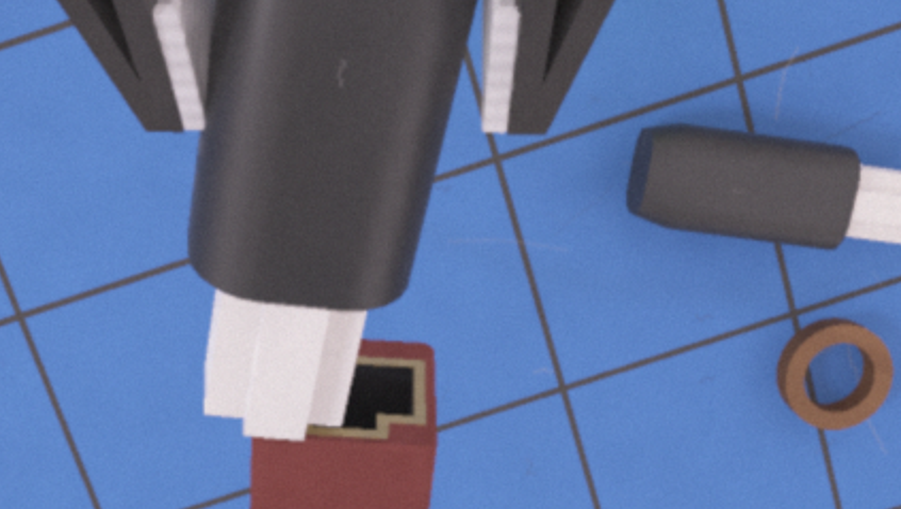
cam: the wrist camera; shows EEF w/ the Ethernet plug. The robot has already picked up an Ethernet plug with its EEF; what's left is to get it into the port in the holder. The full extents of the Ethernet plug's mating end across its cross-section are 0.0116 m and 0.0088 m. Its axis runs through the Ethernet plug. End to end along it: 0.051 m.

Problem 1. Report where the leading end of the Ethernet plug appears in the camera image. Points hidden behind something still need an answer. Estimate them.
(272, 396)

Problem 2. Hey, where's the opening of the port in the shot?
(346, 387)

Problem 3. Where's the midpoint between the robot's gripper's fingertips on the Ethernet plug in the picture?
(347, 60)

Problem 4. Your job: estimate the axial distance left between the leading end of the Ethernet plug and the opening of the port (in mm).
2.1

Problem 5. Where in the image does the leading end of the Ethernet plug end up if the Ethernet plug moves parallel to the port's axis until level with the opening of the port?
(271, 415)

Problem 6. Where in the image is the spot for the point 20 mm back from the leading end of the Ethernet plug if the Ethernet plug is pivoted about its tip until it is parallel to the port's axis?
(278, 198)

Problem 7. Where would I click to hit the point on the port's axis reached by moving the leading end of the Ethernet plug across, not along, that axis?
(348, 369)

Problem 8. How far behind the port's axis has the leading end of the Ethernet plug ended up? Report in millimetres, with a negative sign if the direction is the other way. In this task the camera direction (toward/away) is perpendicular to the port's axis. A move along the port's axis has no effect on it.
-4.5

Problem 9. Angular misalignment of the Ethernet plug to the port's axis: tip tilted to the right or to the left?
left

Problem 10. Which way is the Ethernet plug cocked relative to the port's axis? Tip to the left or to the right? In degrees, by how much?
7° left

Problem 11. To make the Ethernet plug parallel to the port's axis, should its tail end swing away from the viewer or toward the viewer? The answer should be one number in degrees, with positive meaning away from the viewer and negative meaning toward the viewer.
1

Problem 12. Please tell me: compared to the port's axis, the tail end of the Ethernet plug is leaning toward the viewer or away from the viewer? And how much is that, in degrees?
1° toward

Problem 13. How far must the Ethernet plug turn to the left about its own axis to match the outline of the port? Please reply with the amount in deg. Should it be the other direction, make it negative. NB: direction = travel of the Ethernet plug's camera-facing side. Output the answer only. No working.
5
